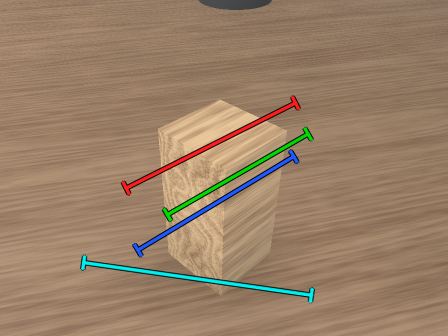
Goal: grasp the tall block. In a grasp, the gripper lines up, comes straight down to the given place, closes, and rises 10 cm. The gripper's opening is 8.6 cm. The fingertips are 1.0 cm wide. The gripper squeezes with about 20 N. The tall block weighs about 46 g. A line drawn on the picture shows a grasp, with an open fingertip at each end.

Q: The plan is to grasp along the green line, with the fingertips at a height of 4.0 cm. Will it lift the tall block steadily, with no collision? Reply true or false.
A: true
